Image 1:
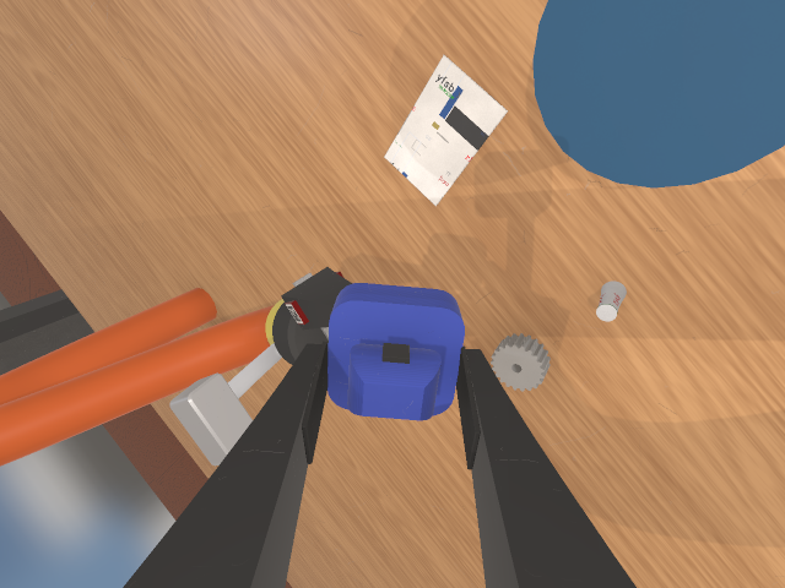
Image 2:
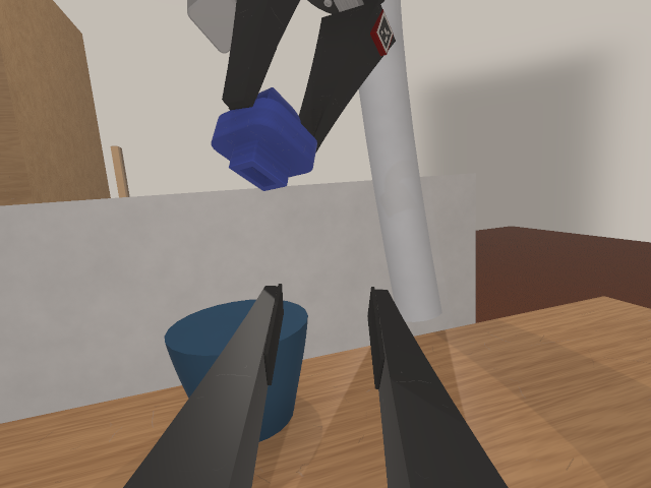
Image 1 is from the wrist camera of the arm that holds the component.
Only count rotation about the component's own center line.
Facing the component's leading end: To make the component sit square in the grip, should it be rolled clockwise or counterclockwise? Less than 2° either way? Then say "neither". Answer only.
Clockwise
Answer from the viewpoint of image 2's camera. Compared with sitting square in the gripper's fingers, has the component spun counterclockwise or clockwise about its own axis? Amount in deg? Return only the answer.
Counterclockwise, 3°
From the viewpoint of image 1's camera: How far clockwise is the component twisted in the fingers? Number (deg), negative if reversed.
3
